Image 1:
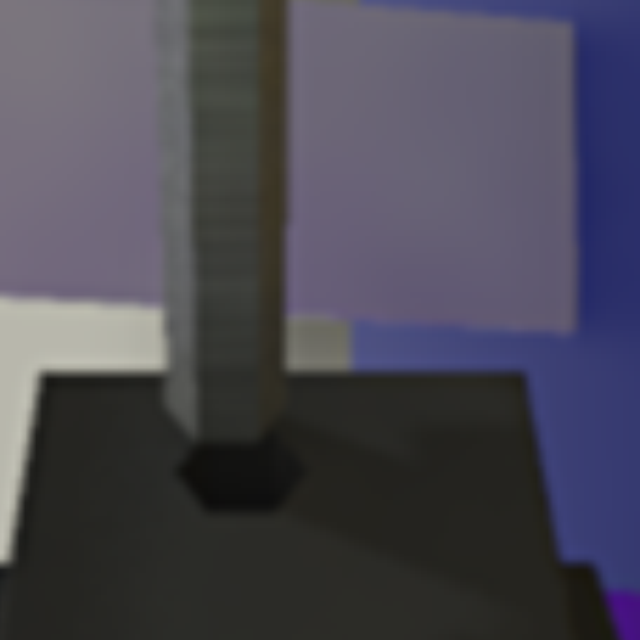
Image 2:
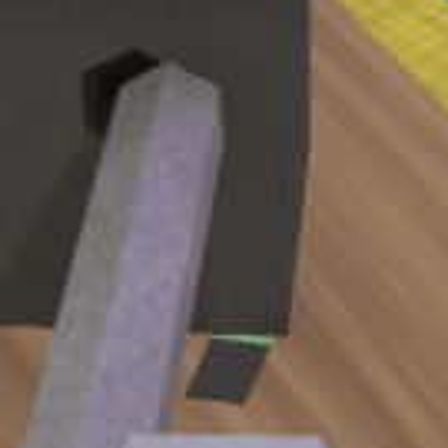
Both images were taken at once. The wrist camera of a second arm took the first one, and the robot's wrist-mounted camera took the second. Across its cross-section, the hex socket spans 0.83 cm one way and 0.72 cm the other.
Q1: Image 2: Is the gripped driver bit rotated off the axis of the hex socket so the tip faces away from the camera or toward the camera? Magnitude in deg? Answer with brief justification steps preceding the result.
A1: Tip at [173, 109]
30 mm back along its center line: [113, 376]
If it were straight, that would be at [113, 376]
The difference has a component of 0.0 px toward the camera
At about 14.77 px/mm, that's 0.0 / 14.77 = 0.0 mm
Its rear end leans asin(0.0 / 30) = 0° that way
Answer: 0 degrees
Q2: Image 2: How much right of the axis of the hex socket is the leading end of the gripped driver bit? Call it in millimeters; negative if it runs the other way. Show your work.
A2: Tip at [173, 109], hex socket at [136, 103]
Gap along the axis ≈ 2.4 mm
Pushed straight in, it lands at [177, 92]
Its miss has a component of 37.0 px right
Scale that way ≈ 15.3 px/mm
Offset = 37.0 / 15.3 = 2.4 mm
Answer: 2.4
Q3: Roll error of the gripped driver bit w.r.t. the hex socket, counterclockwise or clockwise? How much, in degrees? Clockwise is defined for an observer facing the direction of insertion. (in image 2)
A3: Counterclockwise, 2 degrees
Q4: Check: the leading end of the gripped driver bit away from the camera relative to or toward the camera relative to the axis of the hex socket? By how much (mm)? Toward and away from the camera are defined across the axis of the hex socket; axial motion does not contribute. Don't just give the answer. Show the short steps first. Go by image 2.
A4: Image 2: tip at [173, 109], hex socket at [136, 103]
Image 1: tip at [226, 410], hex socket at [241, 470]
Let g be the gap along the axis, d the offset away from image 2's camera, and s the offset to the right in image 2
s ≈ 2.4 mm
In image 2 it looks -0.3 mm out along the axis: 0.49 g + 0.87 d - 0.01 s = -0.3
In image 1 it looks 3.6 mm out along the axis: 0.74 g - 0.18 d + 0.65 s = 3.6
Solving: g = 2.4 mm, d = -1.6 mm
Answer: Toward, 1.6 mm
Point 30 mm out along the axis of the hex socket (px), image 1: [238, 46]
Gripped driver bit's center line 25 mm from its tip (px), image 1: [222, 62]
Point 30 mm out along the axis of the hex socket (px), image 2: [70, 363]
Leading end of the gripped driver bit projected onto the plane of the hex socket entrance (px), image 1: [226, 440]
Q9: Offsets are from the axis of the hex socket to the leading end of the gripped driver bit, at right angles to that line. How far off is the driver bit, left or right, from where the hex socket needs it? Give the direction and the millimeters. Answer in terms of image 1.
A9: 0.9 mm left
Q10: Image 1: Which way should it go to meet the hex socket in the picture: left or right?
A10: Right
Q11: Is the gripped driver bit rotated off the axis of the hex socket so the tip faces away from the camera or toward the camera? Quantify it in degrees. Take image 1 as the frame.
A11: 0 degrees
